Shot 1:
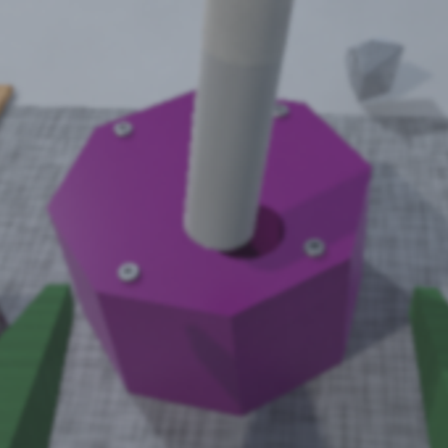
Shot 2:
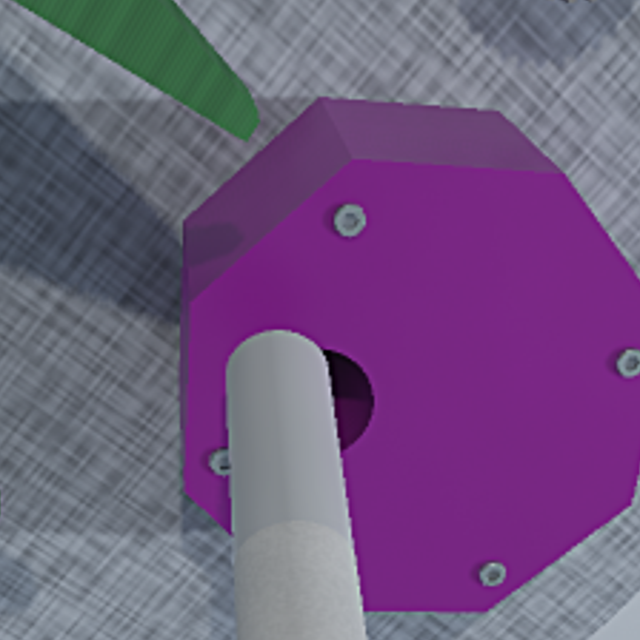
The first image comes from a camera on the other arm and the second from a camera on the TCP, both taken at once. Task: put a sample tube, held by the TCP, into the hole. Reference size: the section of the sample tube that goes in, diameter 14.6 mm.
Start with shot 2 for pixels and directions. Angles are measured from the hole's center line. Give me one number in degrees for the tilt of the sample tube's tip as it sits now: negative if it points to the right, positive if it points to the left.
-4°

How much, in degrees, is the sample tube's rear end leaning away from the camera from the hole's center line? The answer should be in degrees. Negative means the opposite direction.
10

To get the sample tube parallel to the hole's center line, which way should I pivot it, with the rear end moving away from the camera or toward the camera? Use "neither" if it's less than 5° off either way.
toward

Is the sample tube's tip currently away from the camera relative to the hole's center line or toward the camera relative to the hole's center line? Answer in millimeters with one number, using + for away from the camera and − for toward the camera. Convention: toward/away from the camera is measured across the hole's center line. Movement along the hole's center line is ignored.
-12.5

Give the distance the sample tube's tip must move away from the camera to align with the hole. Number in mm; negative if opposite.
12.5
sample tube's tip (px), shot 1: (218, 228)
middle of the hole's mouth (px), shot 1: (246, 230)
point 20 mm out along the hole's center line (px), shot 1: (241, 166)
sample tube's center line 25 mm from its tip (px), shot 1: (231, 130)
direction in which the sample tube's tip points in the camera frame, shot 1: [-0.14, 0.70, 0.70]
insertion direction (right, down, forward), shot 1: [0.04, 0.65, 0.76]
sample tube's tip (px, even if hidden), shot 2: (276, 371)
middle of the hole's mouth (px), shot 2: (315, 404)
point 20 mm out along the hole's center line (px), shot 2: (330, 459)
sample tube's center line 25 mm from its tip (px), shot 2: (286, 477)
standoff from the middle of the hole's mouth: 13.8 mm
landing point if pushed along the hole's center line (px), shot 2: (269, 337)
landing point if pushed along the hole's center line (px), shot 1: (223, 270)

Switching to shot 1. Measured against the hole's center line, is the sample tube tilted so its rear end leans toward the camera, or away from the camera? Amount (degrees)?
4° away
